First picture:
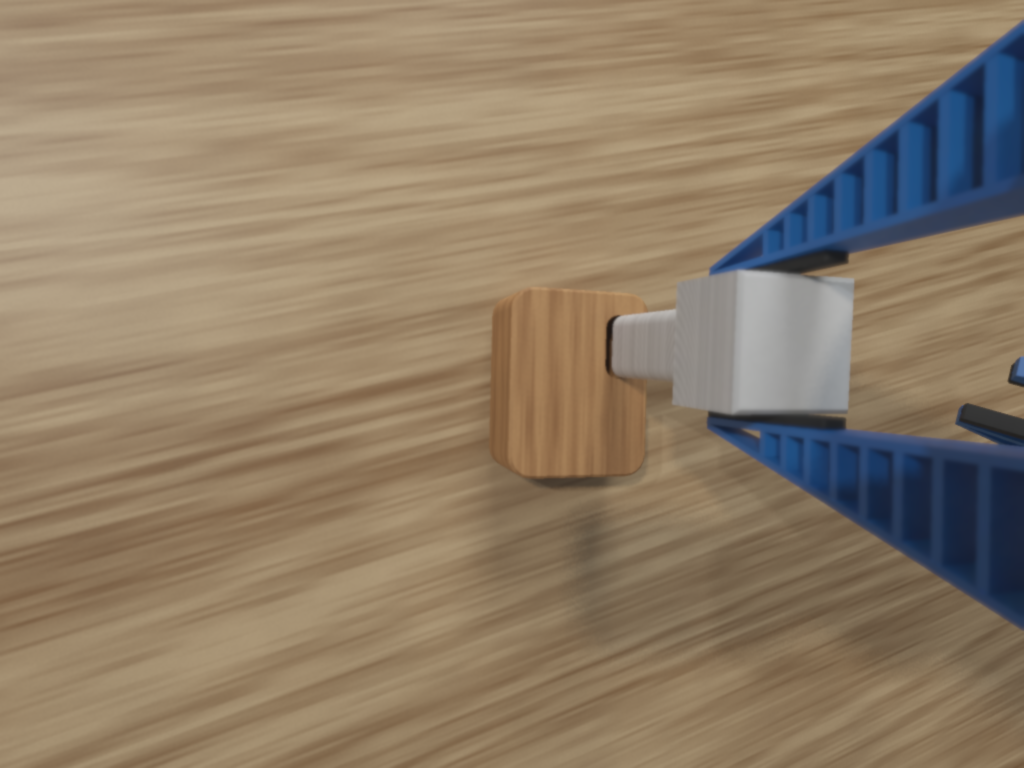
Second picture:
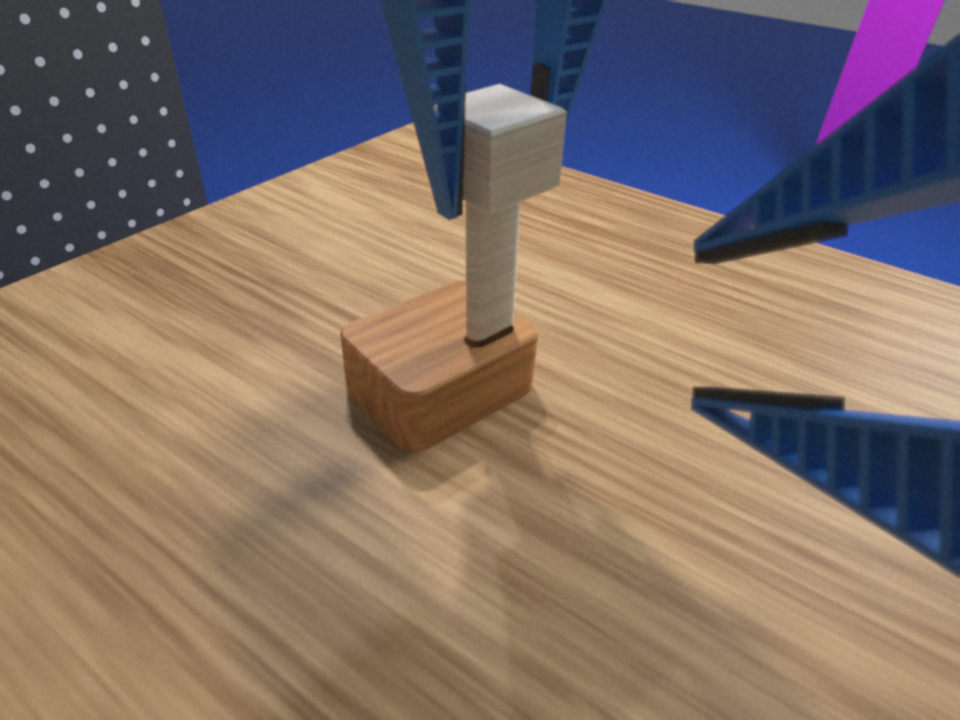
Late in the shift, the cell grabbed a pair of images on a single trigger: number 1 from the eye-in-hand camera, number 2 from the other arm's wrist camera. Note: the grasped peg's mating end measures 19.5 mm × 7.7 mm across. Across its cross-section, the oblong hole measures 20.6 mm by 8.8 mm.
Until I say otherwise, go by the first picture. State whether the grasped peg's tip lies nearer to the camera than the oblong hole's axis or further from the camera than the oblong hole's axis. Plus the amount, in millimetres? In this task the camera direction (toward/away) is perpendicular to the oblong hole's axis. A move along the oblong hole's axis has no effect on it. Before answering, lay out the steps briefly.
The first picture: tip at (623, 346), oblong hole at (618, 347)
The second picture: tip at (490, 326), oblong hole at (489, 334)
Let g be the gap along the axis, d the offset away from the first picture's camera, and s the offset downward in the first picture
s ≈ 0.0 mm
In the first picture it looks 1.8 mm out along the axis: 0.44 g + 0.9 d = 1.8
In the second picture it looks 2.6 mm out along the axis: 0.8 g - 0.38 d - 0.46 s = 2.6
Solving: g = 3.4 mm, d = 0.3 mm
=> Further, 0.3 mm

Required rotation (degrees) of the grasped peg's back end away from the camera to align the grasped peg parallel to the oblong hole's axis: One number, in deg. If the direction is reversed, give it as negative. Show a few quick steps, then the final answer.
Tip at (623, 346)
50 mm back along its center line: (718, 345)
If it were straight, that would be at (718, 337)
The difference has a component of 1.0 px nearer to the camera
At about 3.67 px/mm, that's 1.0 / 3.67 = 0.3 mm
Its back end leans asin(0.3 / 50) = 0° that way
=> 0

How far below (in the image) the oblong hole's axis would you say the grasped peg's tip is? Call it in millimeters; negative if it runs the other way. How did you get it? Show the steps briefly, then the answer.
Tip at (623, 346), oblong hole at (618, 347)
Gap along the axis ≈ 3.4 mm
Pushed straight in, it lands at (618, 347)
Its miss has a component of 0.1 px toward the bottom of the picture
Scale that way ≈ 3.1 px/mm
Offset = 0.1 / 3.1 = 0.0 mm
=> 0.0

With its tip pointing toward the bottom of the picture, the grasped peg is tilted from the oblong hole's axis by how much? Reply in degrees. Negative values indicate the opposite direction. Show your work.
Tip at (623, 346)
50 mm back along its center line: (718, 345)
If it were straight, that would be at (718, 337)
The difference has a component of 8.4 px toward the bottom of the picture
At about 4.23 px/mm, that's 8.4 / 4.23 = 2.0 mm
Its back end leans asin(2.0 / 50) = 2° that way, so its tip points toward the top of the picture
=> -2
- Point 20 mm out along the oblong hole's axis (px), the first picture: (648, 343)
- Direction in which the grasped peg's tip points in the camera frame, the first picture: [-0.27, -0.05, 0.96]
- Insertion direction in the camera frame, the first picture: [-0.28, -0.01, 0.96]
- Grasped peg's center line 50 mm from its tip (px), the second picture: (493, 193)
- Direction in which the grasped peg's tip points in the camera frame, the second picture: [-0.01, 0.76, 0.65]
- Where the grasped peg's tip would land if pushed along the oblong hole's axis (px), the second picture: (489, 334)
